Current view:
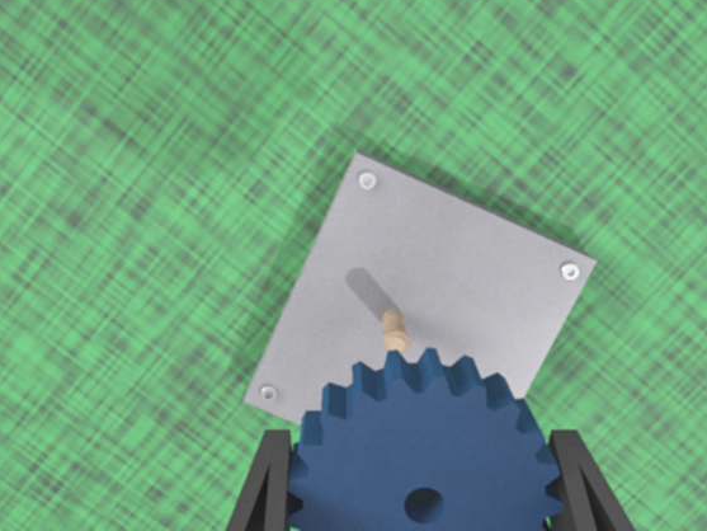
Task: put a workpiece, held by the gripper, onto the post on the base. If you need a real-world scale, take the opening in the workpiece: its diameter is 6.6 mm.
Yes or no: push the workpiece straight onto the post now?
Yes. It's lined up and straight, so slide it straight on.

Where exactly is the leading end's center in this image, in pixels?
(417, 466)

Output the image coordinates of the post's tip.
(397, 345)

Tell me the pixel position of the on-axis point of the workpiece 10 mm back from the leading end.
(422, 497)

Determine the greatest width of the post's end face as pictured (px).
15

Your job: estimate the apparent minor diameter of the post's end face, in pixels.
14

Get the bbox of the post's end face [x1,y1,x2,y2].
[390, 338, 404, 351]

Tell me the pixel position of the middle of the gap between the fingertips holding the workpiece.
(418, 452)

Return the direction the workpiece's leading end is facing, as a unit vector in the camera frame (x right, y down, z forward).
[0.00, -0.22, 0.98]

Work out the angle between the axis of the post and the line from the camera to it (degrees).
21

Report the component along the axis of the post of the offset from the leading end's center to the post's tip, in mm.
58.8

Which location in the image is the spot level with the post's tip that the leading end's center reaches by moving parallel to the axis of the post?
(397, 345)

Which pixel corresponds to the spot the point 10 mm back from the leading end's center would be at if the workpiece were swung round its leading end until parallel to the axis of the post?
(422, 497)

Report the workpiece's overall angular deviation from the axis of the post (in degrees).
0
